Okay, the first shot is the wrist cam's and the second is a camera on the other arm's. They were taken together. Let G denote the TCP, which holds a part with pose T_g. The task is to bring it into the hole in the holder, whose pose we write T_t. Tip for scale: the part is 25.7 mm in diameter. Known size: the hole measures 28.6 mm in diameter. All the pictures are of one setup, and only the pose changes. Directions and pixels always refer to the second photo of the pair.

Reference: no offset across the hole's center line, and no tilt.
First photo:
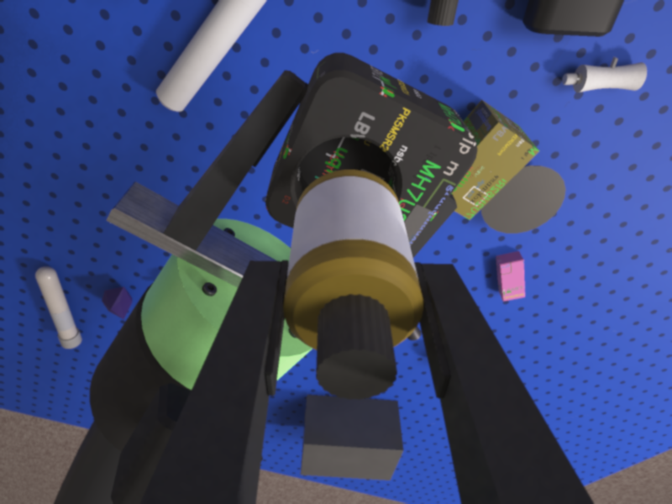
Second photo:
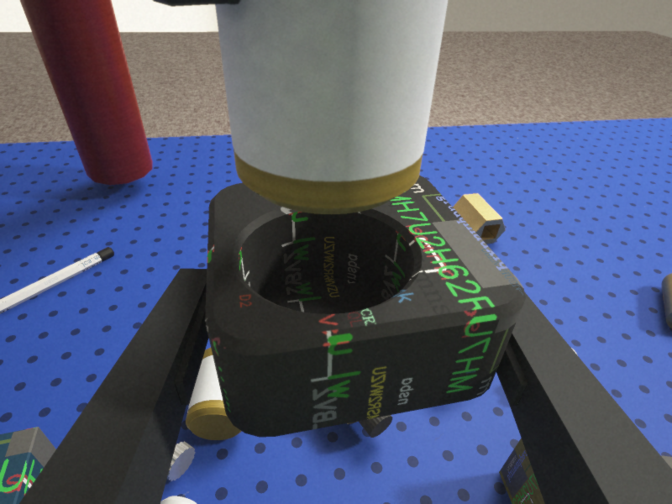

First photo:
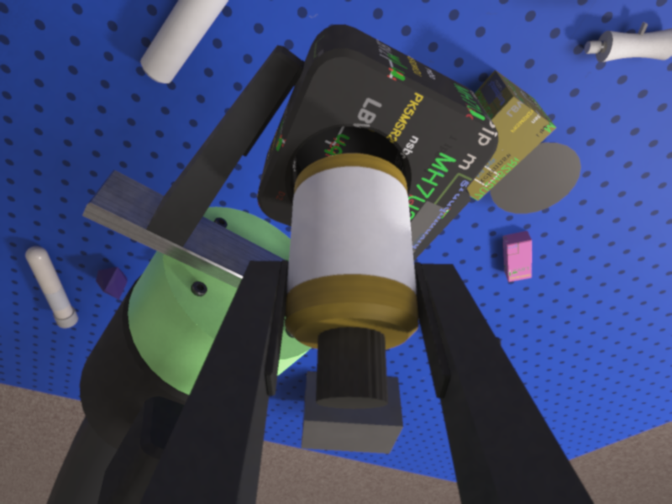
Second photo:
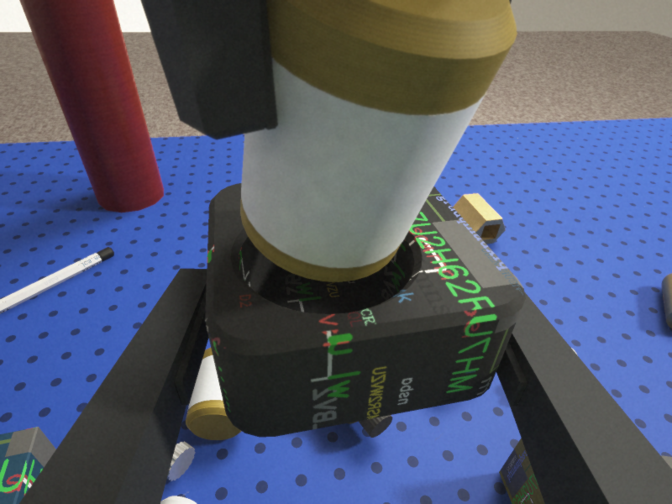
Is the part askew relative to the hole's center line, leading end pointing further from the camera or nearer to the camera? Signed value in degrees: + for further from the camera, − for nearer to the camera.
16
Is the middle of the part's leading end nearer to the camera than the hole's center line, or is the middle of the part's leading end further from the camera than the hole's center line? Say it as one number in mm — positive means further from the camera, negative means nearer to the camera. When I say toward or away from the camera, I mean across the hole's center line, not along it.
1.9
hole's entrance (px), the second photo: (326, 247)
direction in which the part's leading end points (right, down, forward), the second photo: [-0.21, 0.59, 0.78]

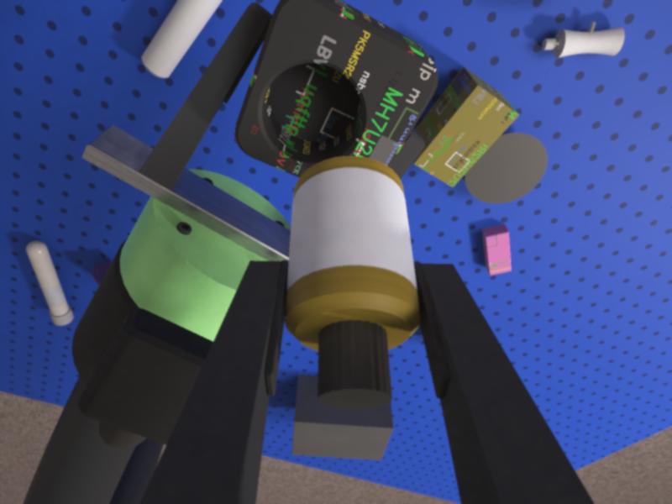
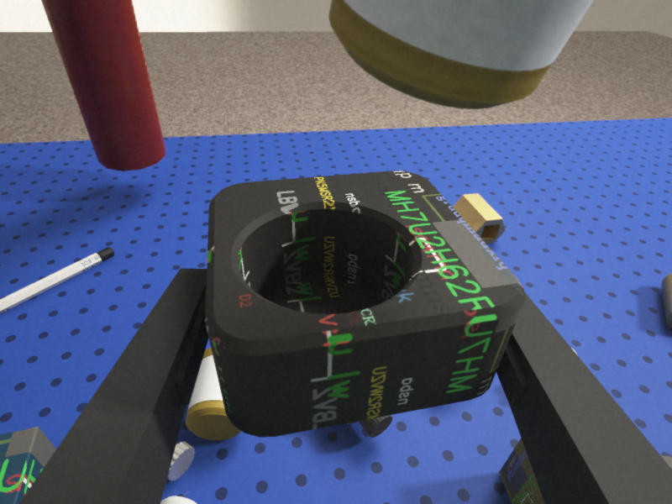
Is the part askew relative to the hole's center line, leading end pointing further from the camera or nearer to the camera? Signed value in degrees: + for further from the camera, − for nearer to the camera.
13
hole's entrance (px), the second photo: (326, 247)
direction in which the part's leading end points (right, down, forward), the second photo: [-0.21, 0.62, 0.76]
